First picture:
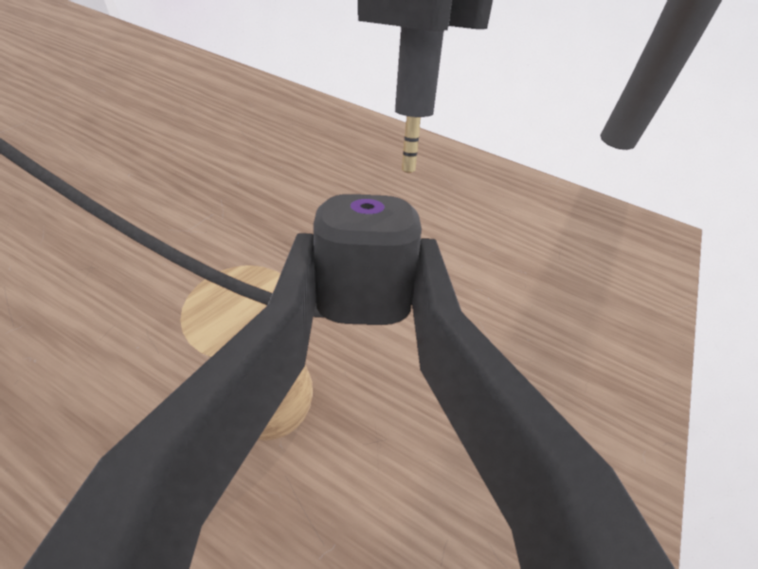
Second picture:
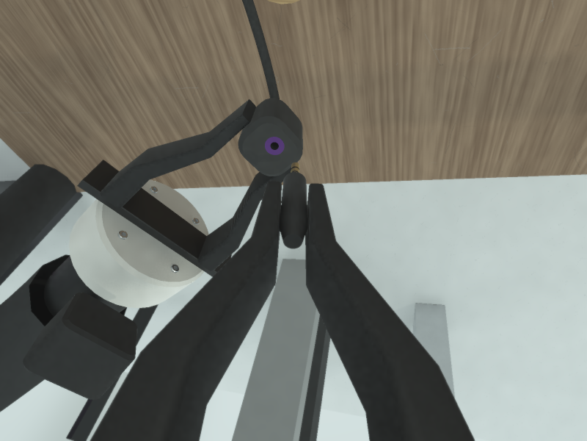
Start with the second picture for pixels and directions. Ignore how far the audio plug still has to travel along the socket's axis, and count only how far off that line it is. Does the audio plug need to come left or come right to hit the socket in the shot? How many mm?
Left, 9.8 mm
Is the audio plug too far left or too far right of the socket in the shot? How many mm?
Right, 9.8 mm
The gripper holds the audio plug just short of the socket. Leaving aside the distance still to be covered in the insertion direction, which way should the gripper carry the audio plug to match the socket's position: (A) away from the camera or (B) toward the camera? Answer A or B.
B
